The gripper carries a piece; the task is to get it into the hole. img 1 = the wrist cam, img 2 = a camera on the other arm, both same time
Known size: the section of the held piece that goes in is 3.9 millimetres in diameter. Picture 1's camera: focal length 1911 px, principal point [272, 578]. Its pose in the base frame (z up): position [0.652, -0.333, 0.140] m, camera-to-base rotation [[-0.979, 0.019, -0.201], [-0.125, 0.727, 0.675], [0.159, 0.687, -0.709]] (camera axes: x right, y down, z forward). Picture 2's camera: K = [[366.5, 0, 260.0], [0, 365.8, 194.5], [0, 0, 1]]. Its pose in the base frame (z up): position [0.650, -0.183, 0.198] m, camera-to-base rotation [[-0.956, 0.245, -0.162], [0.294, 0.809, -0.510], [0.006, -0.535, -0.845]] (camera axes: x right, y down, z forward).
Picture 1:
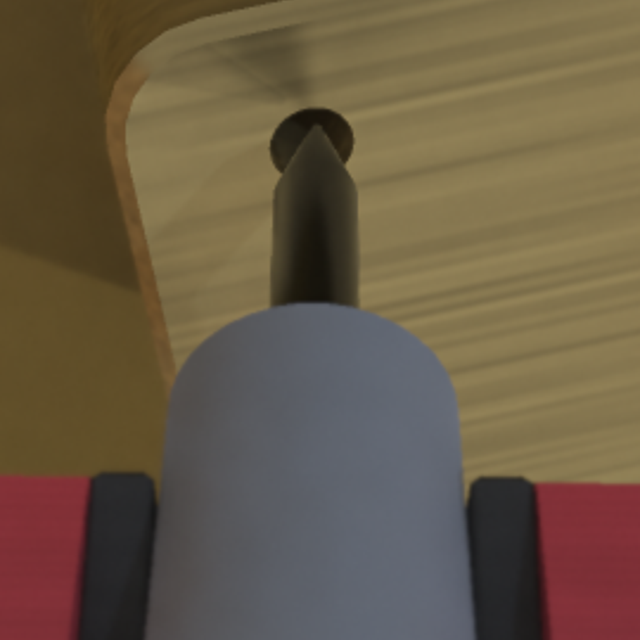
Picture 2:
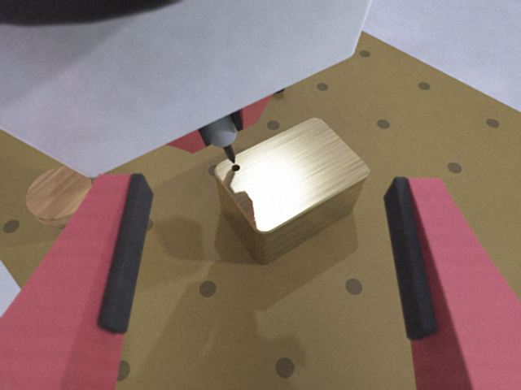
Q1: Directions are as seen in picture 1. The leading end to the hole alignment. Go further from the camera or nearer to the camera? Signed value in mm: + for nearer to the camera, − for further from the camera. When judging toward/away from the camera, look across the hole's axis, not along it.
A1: -1.6

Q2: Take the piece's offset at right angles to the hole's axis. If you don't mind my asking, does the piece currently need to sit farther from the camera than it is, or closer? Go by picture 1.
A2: farther

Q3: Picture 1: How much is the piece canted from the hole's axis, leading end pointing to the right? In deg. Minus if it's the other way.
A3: 10

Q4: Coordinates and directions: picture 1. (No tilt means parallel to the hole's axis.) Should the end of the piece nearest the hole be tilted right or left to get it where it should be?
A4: left
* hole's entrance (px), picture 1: [311, 145]
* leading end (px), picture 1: [316, 129]
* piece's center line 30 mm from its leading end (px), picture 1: [310, 564]
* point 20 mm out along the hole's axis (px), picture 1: [395, 397]
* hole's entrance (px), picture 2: [235, 167]
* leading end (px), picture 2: [234, 163]
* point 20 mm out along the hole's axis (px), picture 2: [233, 139]
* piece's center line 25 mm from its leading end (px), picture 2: [220, 131]
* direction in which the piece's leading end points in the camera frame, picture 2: [0.16, 0.46, 0.88]
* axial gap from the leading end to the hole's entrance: 1.4 mm
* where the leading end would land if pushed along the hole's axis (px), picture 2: [234, 165]
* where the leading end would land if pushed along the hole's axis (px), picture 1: [311, 115]

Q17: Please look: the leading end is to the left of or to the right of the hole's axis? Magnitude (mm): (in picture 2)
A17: left, 0.6 mm
